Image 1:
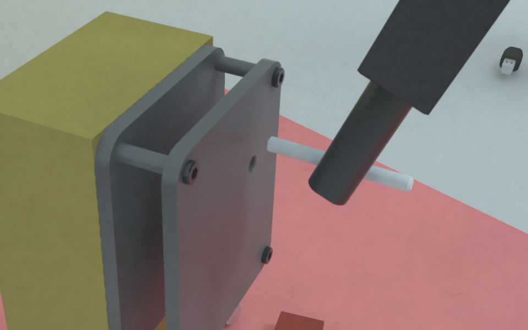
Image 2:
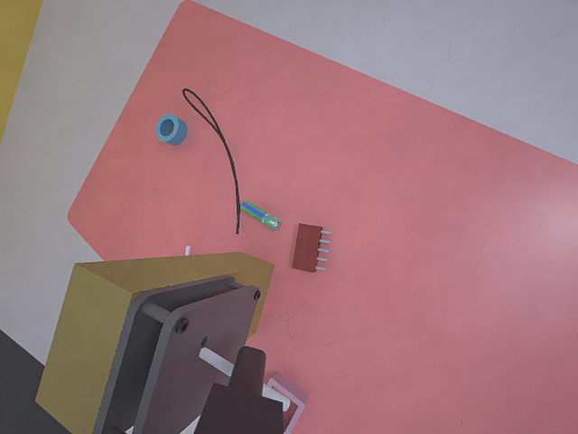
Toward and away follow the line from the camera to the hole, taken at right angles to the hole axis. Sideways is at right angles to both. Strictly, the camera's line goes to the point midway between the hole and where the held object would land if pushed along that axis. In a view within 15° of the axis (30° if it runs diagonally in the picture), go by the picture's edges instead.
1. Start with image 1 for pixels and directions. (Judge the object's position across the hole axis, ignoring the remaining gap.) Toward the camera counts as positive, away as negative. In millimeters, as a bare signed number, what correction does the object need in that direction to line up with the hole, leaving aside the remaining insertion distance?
-5.0
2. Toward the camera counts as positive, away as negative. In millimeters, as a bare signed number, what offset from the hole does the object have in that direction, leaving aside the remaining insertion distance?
5.0
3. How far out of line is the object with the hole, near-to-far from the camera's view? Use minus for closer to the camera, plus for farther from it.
-5.0 mm
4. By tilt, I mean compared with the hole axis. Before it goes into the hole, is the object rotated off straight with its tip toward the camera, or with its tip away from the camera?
It's rotated with its tip away from the camera.
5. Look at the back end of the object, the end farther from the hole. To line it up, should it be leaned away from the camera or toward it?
Away
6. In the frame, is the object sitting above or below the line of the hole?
Above
